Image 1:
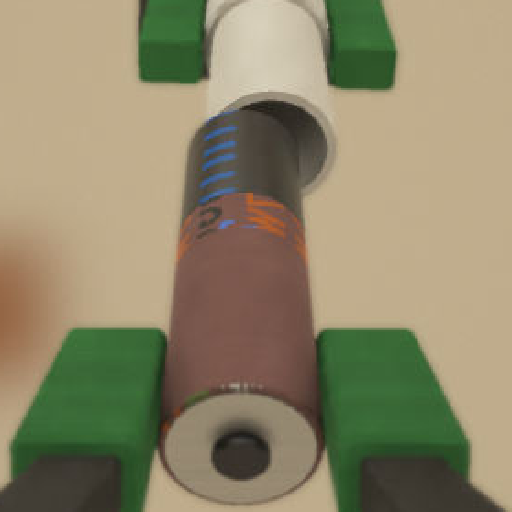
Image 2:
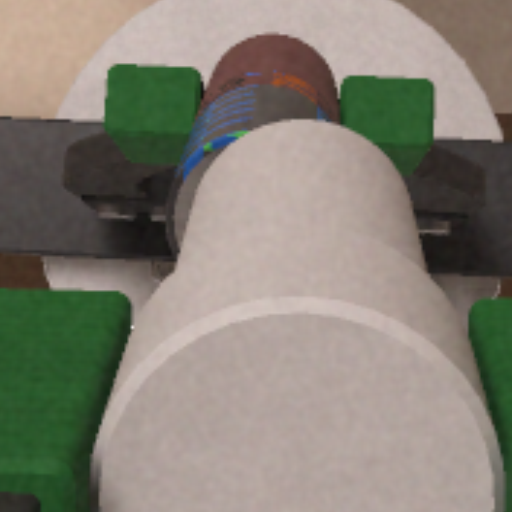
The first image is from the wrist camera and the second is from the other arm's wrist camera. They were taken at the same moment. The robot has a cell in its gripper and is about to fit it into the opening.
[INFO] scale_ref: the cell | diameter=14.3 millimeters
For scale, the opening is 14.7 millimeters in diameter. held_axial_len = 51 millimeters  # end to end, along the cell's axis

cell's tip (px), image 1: (242, 158)
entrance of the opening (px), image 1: (270, 150)
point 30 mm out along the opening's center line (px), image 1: (276, 293)
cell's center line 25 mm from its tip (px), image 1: (241, 274)
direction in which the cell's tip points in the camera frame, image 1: [-0.01, -0.50, 0.87]
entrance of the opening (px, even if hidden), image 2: (302, 229)
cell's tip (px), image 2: (255, 220)
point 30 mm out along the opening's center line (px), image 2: (304, 138)
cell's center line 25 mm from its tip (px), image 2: (265, 148)
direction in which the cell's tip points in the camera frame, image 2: [0.00, 0.14, -0.99]
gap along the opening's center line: 2.4 mm
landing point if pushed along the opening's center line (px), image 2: (254, 229)
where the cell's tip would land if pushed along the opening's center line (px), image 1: (242, 148)

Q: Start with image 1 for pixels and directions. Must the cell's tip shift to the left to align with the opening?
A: no

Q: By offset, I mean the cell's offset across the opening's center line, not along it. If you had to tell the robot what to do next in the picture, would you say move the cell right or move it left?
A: I'd say move it right.

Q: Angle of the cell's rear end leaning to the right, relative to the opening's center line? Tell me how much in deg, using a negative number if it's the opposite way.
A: 0

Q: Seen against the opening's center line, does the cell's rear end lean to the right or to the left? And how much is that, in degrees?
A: 0°

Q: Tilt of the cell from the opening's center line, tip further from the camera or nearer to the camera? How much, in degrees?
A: 1° further

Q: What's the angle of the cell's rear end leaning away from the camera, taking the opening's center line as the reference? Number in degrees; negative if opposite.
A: -1

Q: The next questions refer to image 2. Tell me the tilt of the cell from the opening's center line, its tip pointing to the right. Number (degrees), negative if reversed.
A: 0

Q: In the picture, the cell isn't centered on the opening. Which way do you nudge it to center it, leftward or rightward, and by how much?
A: Rightward, 3.7 mm
